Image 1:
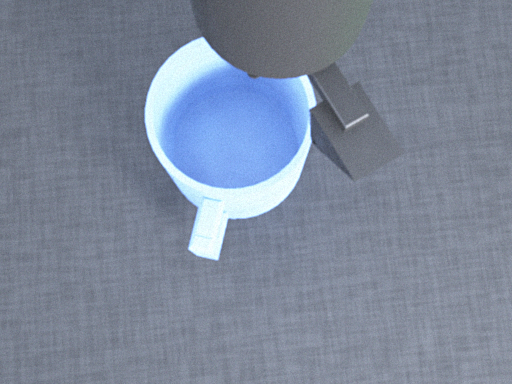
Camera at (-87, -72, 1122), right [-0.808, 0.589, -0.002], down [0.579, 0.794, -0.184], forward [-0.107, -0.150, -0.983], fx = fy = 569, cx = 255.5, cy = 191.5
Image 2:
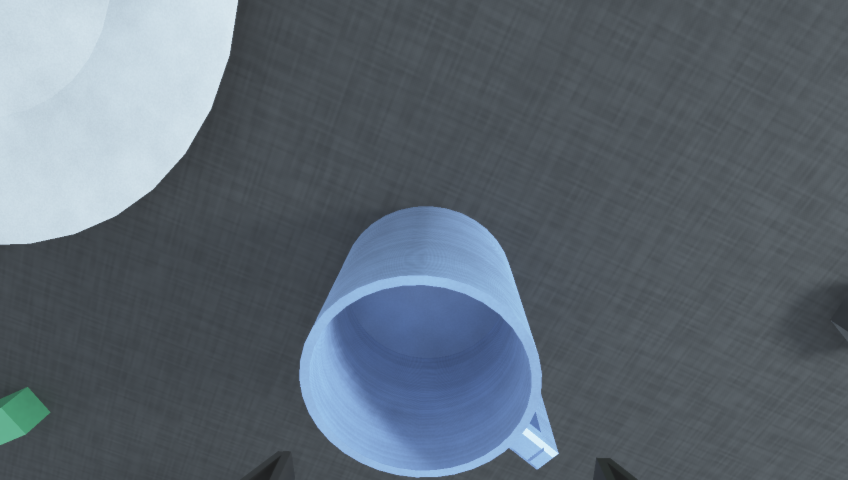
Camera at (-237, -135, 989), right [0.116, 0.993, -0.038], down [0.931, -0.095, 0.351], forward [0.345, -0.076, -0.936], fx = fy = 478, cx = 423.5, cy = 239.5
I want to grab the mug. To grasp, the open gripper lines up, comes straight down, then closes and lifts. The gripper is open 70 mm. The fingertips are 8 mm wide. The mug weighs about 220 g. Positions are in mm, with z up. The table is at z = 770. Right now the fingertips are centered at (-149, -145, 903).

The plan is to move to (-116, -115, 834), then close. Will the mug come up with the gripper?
Yes.

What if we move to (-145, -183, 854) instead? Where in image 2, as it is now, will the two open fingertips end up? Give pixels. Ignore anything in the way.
(230, 367) and (435, 370)

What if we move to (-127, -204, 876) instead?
(149, 463) and (370, 468)

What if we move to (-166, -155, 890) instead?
(256, 373) and (537, 377)

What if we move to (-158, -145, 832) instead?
(344, 292) and (536, 294)

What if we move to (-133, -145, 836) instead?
(354, 358) and (540, 360)

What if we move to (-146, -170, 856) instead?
(263, 366) and (473, 369)
